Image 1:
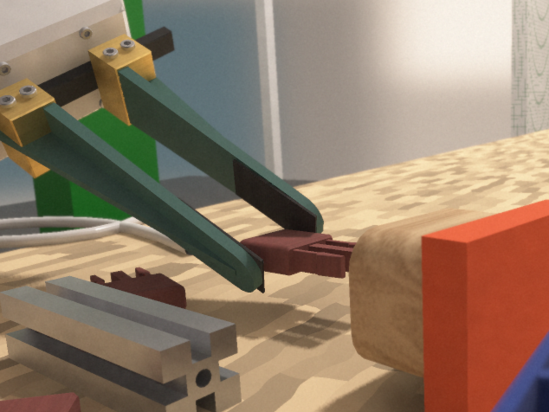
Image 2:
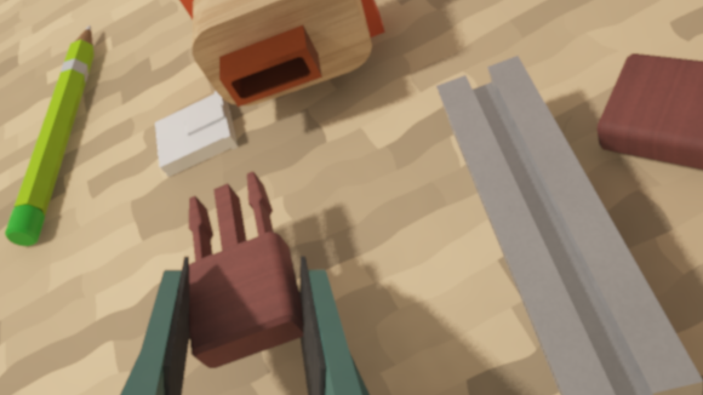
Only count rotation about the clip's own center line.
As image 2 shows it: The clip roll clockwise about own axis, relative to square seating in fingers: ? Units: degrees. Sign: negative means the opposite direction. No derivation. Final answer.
-26
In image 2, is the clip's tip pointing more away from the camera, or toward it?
Away
